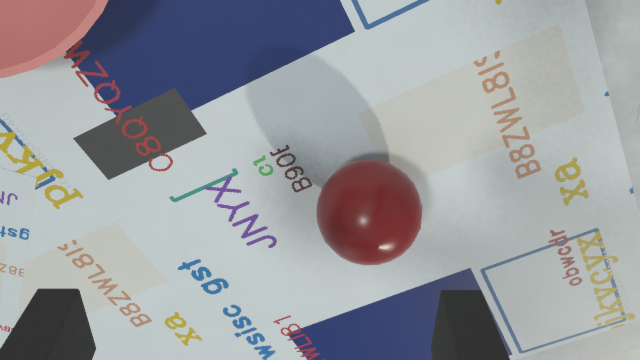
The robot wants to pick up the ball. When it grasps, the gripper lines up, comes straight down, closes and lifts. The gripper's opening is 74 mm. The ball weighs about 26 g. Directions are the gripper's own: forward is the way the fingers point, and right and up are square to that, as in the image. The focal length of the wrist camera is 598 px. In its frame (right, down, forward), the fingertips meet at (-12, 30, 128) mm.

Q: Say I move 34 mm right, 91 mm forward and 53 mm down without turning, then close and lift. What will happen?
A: It slips out of the fingers as they lift.

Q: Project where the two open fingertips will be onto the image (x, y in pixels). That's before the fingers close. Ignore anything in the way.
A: (277, 237) and (466, 238)

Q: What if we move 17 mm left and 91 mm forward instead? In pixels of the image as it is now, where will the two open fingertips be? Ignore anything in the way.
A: (120, 116) and (339, 118)

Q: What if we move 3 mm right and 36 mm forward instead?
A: (143, 216) and (424, 218)

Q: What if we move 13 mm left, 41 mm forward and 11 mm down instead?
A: (96, 236) and (361, 237)

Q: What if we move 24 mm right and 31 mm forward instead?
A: (219, 228) and (506, 230)
